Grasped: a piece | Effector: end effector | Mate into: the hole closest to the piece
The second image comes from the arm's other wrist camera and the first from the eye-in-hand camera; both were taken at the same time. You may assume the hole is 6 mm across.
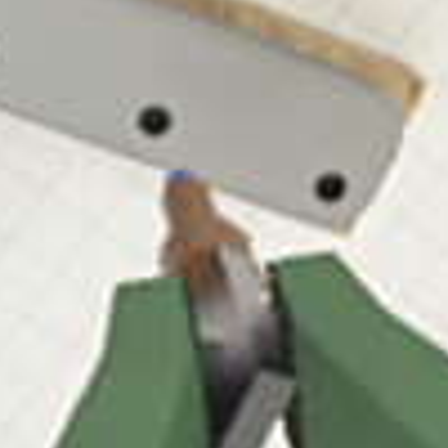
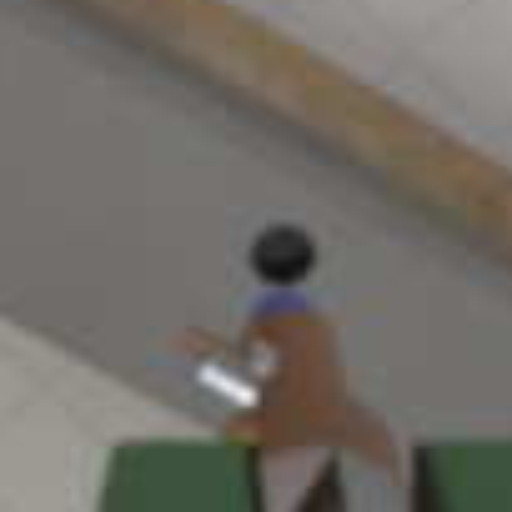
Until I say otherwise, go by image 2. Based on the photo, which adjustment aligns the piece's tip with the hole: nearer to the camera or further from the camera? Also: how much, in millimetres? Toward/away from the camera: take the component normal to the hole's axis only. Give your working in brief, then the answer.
Image 2: tip at (283, 323), hole at (282, 256)
Image 1: tip at (180, 185), hole at (154, 121)
Let g be the gap along the axis, d the offset away from image 2's camera, and s the offset to the right in image 2
s ≈ -1.1 mm
In image 2 it looks 5.3 mm out along the axis: 0.36 g + 0.93 d + 0.01 s = 5.3
In image 1 it looks 10.7 mm out along the axis: 0.29 g - 0.95 d + 0.11 s = 10.7
Solving: g = 24.7 mm, d = -3.9 mm
So: 3.9 mm further
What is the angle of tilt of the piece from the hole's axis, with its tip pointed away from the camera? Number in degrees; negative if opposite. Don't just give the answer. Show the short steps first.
Tip at (283, 323)
30 mm back along its center line: (306, 476)
If it were straight, that would be at (315, 487)
The difference has a component of 12.9 px nearer to the camera
At about 12.99 px/mm, that's 12.9 / 12.99 = 1.0 mm
Its rear end leans asin(1.0 / 30) = 2° that way, so its tip points further from the camera
So: 2
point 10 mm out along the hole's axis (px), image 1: (158, 138)
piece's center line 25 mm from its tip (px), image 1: (200, 247)
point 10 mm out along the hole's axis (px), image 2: (291, 297)
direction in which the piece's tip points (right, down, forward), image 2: [0.02, -0.37, 0.93]
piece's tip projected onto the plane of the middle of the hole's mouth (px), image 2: (262, 217)
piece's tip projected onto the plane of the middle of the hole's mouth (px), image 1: (168, 139)
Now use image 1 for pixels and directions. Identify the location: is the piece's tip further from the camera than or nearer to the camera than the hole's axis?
further
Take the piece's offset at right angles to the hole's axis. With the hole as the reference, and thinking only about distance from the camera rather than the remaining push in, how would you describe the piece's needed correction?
Closer to the camera
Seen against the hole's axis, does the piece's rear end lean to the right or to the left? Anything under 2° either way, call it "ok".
ok
